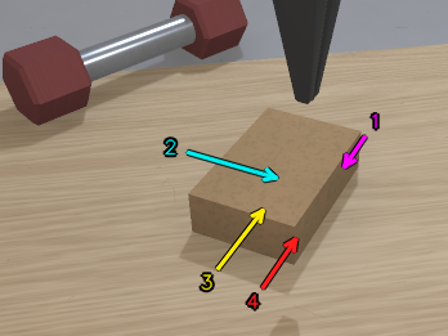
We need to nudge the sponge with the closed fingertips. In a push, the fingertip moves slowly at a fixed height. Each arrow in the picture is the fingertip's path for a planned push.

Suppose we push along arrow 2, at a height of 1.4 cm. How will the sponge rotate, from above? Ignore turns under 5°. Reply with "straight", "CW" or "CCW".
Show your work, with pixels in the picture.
The push goes from [188, 152] to [275, 177].
In the picture, it goes mostly right.
The center of mass is at [279, 179].
The push's line passes through the center of mass.
Pushing right, through the center of mass, slides it with almost no turn.
Answer: straight
